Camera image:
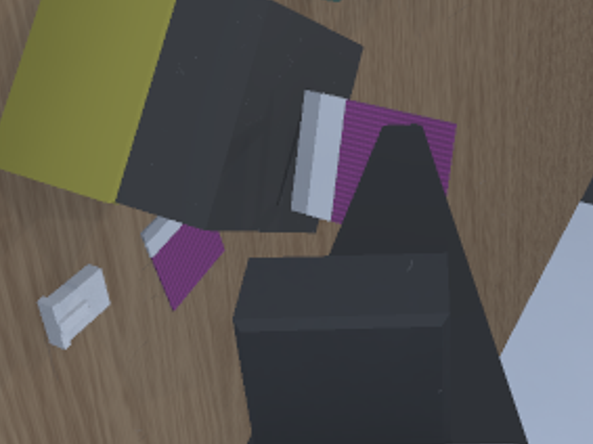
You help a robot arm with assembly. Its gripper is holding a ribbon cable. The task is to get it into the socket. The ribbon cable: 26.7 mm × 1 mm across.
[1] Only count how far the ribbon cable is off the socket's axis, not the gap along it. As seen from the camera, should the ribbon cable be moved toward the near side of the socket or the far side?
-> far
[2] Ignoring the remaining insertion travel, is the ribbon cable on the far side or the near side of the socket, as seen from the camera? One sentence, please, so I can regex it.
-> It is on the near side.
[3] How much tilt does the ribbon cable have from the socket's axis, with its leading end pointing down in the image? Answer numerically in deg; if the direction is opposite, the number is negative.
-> 0
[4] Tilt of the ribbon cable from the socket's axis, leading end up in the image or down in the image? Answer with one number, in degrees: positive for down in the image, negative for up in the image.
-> 0
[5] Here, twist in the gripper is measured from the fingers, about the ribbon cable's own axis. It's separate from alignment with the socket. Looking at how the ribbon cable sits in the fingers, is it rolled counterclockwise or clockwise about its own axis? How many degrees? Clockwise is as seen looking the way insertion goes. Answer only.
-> clockwise, 22°
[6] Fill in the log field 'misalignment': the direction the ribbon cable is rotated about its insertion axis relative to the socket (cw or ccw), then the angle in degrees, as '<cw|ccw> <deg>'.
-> ccw 17
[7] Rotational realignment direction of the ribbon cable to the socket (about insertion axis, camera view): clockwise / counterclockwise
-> clockwise
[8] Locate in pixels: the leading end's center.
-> [299, 150]
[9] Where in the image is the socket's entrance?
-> [294, 146]
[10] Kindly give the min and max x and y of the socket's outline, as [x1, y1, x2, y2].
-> [276, 89, 310, 205]
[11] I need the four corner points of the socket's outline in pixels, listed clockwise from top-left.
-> [307, 89], [310, 90], [280, 205], [276, 204]
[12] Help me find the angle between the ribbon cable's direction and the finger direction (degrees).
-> 65°
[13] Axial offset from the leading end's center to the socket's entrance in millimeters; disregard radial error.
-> 7.8 mm
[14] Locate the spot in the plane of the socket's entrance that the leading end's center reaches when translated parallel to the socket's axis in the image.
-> [269, 142]
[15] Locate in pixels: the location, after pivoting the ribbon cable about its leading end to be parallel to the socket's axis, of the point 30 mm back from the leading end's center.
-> [423, 181]
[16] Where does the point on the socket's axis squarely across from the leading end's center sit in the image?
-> [322, 153]
